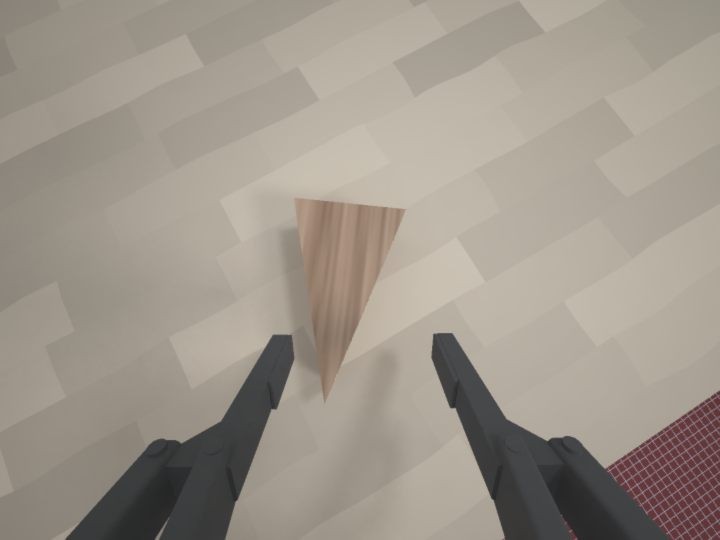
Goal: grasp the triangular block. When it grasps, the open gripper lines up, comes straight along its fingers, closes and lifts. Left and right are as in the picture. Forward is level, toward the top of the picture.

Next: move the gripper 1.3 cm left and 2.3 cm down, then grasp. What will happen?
It's held firmly, and lifts cleanly.

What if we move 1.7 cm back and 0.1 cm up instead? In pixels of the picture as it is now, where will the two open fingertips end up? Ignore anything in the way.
[291, 385] and [434, 384]

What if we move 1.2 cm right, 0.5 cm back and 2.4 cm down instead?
[324, 352] and [442, 351]
